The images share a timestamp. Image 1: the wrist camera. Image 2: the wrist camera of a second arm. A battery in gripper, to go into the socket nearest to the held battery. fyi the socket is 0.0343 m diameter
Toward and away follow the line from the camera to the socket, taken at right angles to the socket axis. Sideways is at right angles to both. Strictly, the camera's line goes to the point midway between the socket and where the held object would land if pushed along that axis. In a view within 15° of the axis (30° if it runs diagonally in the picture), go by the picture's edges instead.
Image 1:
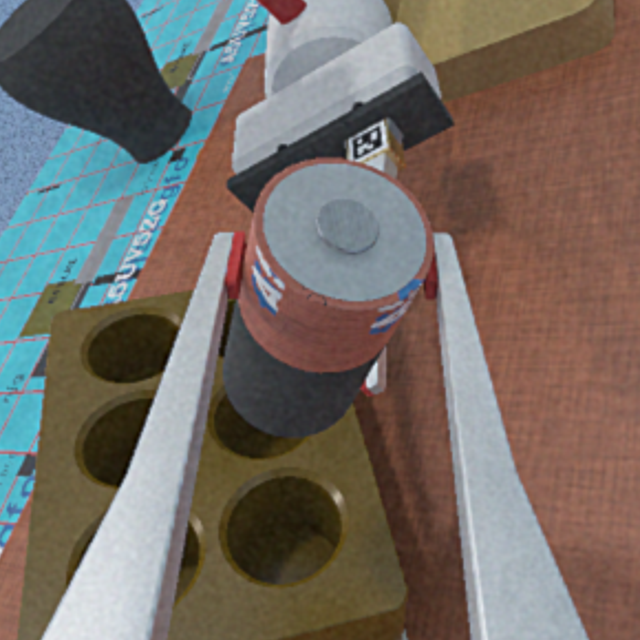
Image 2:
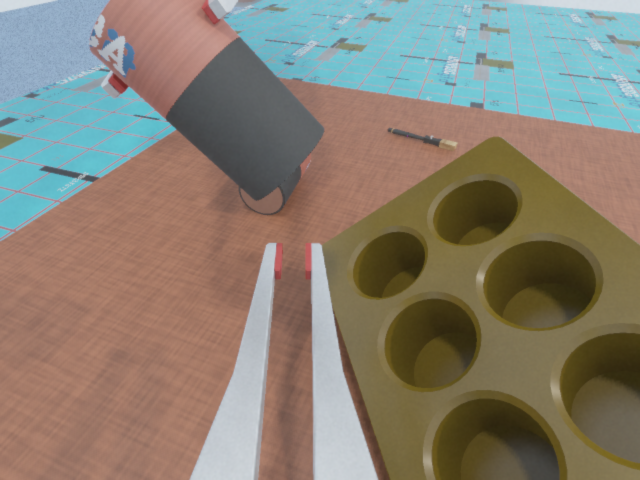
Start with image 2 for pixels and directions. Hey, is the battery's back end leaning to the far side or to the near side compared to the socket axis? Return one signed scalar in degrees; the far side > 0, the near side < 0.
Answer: 19
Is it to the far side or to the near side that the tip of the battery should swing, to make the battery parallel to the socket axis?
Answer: Far side
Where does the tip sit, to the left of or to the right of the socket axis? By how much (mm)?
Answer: Left, 5.8 mm
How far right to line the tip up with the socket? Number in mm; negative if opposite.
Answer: 5.8
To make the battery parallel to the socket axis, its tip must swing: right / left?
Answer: Left
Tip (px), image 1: (291, 371)
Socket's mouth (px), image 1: (284, 523)
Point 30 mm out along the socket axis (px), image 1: (277, 465)
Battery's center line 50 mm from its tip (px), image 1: (334, 261)
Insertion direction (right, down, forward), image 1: [-0.03, 0.77, 0.63]
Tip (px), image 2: (289, 164)
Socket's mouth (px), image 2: (385, 260)
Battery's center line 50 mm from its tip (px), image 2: (164, 41)
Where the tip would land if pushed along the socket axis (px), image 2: (374, 268)
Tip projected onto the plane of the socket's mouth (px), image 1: (302, 517)
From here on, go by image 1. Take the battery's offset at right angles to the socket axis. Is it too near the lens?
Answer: No
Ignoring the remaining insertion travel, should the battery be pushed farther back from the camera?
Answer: No.
